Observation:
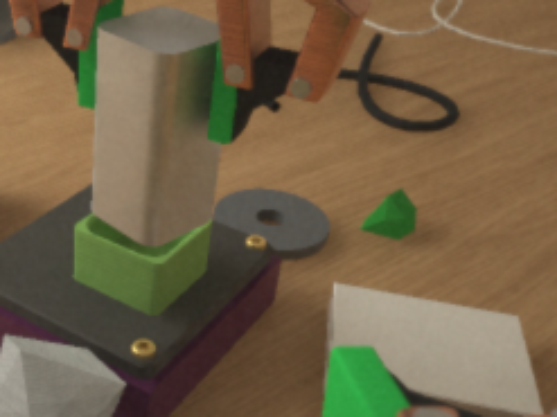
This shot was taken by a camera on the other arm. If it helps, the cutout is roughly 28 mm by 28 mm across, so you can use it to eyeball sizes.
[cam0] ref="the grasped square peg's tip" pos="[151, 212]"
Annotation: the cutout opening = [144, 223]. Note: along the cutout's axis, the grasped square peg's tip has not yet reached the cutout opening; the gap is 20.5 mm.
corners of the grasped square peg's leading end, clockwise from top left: [84, 208], [152, 179], [219, 217], [150, 250]
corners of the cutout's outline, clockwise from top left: [82, 226], [132, 191], [205, 219], [157, 259]
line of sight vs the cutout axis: 57°
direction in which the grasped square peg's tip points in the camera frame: [-0.02, 0.84, 0.54]
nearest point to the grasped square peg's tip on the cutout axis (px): [148, 165]
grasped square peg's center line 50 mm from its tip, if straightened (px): [165, 36]
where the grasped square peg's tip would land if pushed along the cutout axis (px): [146, 273]
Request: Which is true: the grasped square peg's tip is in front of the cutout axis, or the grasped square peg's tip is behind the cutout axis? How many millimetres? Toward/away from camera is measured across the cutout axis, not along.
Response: in front, 27 mm
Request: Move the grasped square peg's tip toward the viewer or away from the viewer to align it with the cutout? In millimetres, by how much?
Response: away, 27 mm
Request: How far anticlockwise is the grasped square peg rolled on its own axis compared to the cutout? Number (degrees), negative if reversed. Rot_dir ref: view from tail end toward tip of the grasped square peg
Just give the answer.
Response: -12
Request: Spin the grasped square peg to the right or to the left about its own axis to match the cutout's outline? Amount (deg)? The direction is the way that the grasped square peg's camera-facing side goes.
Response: right, 12°
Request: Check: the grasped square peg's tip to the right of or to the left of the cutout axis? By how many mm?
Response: right, 2 mm
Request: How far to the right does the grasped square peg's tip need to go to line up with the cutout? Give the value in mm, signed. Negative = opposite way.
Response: -2
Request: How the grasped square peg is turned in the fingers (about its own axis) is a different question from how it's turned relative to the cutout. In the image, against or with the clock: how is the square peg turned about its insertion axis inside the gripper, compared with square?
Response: with the clock
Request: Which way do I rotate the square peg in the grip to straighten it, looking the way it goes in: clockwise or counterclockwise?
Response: counterclockwise
